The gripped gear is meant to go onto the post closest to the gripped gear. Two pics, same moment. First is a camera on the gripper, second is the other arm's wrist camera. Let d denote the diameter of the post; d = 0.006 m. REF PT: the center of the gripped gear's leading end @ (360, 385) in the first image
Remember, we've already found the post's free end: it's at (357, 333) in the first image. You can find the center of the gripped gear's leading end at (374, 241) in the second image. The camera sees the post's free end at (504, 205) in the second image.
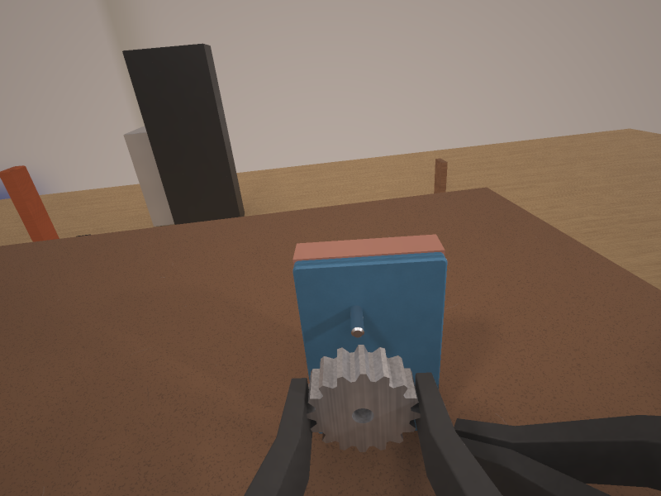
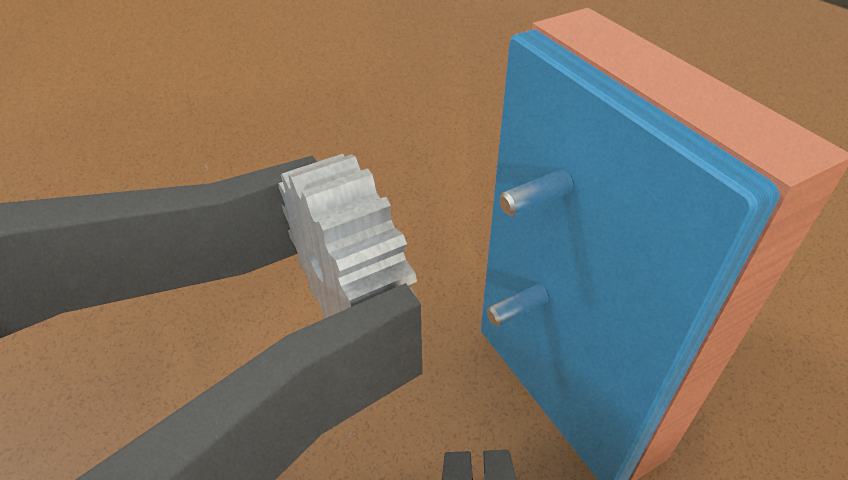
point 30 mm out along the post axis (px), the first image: (361, 386)
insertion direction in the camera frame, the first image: [0.02, -0.46, 0.89]
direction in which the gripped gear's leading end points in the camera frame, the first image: [0.02, -0.46, 0.89]
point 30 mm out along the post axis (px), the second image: (389, 251)
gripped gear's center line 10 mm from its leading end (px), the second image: (329, 259)
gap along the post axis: 33.4 mm
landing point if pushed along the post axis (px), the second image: (506, 190)
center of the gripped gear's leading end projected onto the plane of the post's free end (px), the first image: (357, 325)
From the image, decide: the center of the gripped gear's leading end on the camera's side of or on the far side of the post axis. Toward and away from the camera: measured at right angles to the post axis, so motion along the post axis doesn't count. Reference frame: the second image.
camera's side
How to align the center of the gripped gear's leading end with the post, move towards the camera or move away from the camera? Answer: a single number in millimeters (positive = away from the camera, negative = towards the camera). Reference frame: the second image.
3.4
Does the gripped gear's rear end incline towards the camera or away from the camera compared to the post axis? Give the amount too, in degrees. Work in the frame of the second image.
0 degrees
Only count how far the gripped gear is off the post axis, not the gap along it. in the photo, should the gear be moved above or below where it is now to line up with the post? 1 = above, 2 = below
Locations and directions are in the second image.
2
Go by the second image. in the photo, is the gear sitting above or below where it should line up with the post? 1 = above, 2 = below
1
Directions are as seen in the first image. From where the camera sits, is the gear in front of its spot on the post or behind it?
in front
